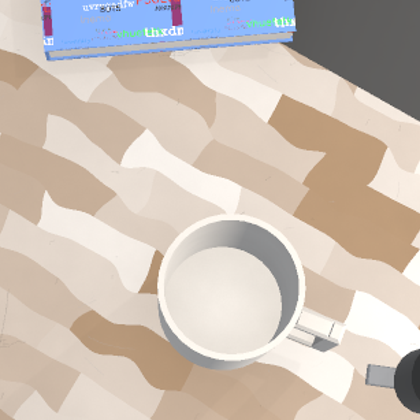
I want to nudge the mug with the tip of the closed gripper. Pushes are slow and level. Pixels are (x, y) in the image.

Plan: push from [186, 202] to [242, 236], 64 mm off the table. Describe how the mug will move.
It slides, and turns clockwise by about 20° (seen from above).
